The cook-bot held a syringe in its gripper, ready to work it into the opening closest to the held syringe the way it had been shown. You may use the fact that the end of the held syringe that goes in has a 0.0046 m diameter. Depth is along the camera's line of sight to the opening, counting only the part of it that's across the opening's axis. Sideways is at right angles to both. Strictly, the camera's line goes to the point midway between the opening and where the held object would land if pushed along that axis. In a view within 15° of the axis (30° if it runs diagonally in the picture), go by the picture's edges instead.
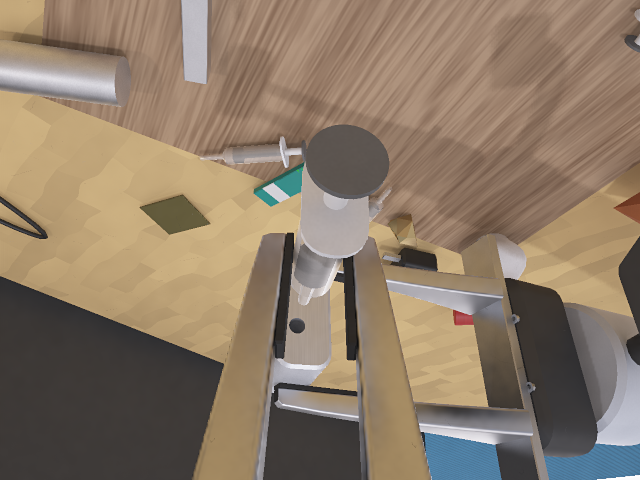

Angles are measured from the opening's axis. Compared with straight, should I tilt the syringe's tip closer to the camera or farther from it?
Closer to the camera.
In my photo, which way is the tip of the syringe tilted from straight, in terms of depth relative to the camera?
Away from the camera
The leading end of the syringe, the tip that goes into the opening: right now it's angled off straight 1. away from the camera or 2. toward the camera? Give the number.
1
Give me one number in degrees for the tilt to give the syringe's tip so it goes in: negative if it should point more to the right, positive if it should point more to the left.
+4°
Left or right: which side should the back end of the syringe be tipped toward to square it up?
Right
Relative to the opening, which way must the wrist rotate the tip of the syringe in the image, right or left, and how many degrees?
Left, 4 degrees
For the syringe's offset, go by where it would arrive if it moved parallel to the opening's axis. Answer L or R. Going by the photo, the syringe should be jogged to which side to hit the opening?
R
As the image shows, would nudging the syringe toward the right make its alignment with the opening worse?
No
